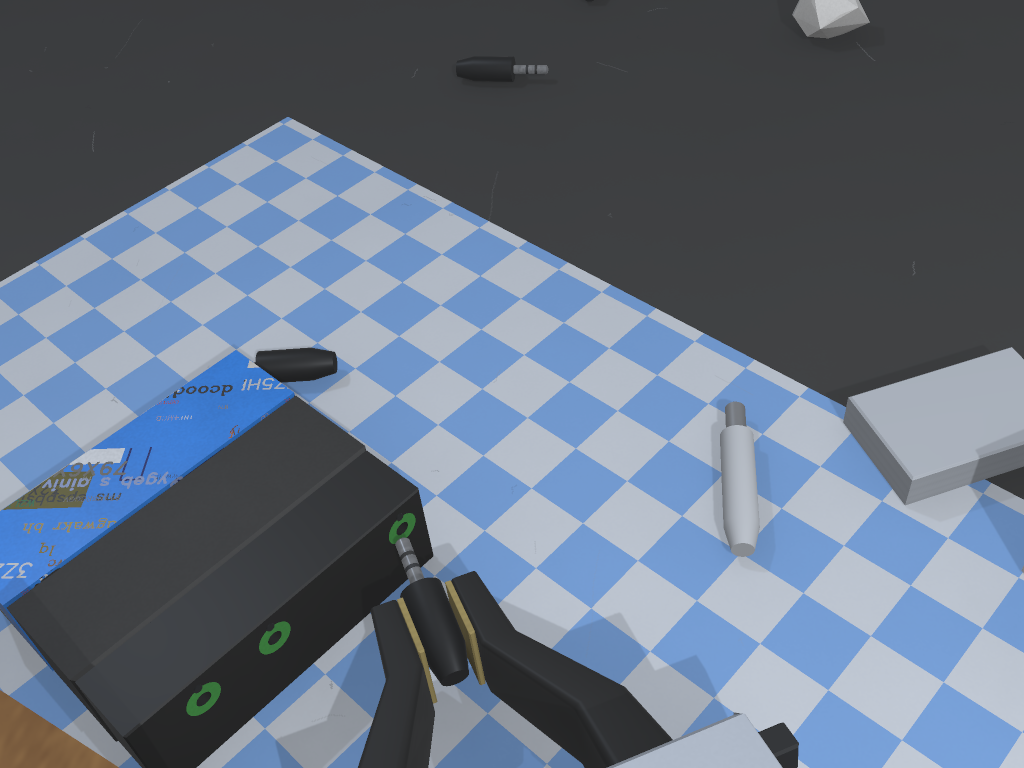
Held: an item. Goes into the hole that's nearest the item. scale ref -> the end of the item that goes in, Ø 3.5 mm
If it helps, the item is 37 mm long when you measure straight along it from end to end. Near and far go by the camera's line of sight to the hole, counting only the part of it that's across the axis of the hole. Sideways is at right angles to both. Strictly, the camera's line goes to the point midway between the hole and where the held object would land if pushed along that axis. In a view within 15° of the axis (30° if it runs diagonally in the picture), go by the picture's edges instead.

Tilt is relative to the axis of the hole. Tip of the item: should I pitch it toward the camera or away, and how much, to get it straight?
Toward, 3°
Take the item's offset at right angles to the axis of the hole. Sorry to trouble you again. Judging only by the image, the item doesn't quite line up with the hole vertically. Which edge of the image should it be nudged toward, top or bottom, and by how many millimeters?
Top, 2 mm
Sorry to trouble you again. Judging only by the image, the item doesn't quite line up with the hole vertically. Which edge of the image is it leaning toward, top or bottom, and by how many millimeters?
Bottom, 2 mm
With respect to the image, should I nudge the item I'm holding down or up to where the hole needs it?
up
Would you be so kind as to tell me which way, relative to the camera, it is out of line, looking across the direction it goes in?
Toward the camera
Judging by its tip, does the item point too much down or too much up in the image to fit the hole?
up
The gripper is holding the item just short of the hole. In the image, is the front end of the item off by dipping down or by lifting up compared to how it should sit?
up
